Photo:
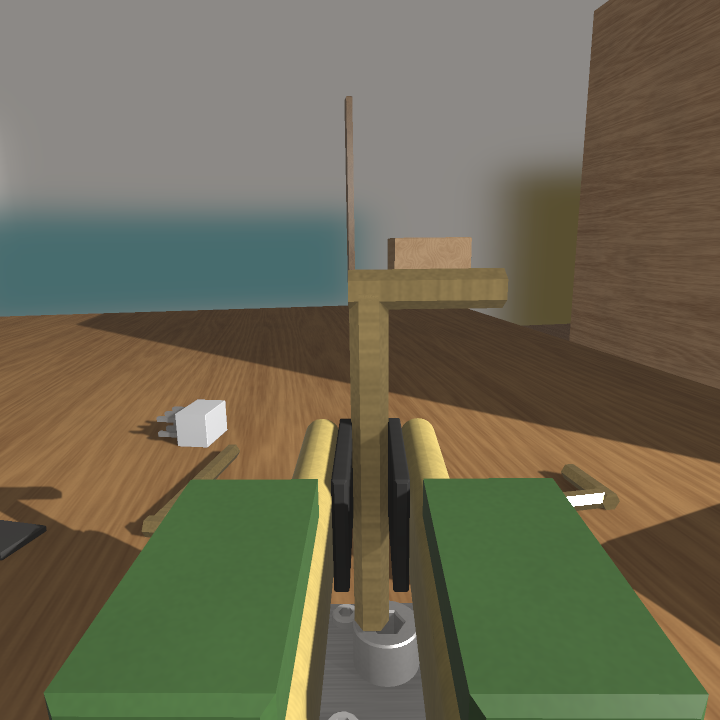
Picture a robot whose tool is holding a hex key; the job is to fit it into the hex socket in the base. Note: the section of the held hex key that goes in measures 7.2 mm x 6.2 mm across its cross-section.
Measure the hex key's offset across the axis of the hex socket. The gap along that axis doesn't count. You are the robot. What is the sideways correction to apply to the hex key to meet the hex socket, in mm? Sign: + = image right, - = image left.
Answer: +3.1 mm
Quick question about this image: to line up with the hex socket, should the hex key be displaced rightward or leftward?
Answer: It should be displaced rightward.
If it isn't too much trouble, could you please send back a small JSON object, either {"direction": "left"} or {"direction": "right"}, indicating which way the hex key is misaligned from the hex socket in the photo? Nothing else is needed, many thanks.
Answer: {"direction": "left"}
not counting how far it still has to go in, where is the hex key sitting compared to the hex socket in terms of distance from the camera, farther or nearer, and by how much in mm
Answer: nearer, 2.9 mm
